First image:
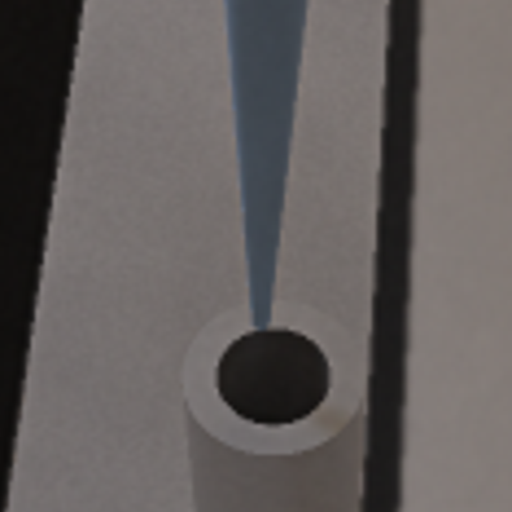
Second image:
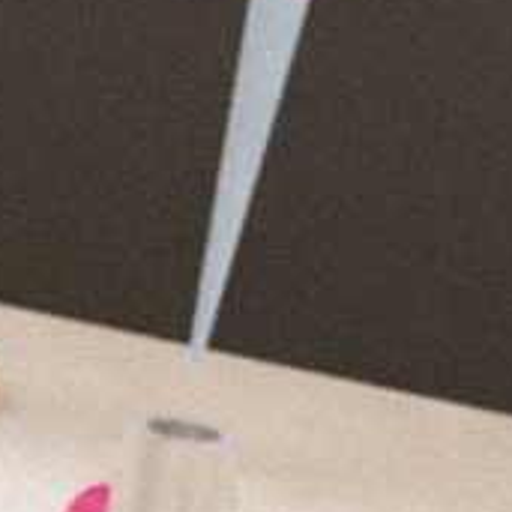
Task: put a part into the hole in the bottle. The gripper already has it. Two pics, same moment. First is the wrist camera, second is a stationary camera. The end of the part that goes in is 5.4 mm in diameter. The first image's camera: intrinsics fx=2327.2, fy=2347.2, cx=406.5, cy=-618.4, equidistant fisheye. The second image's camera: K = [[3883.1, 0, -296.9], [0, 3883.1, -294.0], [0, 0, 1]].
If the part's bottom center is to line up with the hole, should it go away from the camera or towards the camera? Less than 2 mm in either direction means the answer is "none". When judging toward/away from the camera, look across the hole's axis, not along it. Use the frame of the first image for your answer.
none
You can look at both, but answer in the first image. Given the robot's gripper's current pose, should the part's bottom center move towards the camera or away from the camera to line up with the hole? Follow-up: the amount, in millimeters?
0 mm
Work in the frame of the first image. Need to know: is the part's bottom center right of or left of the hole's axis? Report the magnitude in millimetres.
left, 1 mm
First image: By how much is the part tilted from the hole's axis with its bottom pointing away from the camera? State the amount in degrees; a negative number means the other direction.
-4
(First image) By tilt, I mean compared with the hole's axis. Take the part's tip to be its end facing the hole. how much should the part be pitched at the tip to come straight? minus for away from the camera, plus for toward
-4°
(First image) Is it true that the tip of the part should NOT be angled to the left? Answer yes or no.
yes
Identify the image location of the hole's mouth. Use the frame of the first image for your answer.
[273, 376]
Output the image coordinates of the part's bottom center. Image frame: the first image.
[260, 323]
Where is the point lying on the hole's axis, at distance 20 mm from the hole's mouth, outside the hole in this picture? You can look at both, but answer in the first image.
[268, 191]
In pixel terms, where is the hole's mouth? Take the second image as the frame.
[184, 430]
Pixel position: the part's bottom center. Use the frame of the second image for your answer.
[194, 360]
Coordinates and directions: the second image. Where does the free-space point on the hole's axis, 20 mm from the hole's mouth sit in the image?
[218, 210]
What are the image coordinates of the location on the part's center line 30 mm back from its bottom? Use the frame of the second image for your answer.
[270, 35]
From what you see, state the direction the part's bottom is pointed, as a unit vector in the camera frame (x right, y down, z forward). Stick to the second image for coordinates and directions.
[-0.21, 0.97, 0.09]
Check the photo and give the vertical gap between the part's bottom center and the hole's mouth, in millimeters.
6 mm
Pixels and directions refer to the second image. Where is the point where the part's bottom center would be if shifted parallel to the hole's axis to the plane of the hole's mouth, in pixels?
[183, 428]
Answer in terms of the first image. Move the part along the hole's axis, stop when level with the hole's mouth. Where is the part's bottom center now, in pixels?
[262, 375]
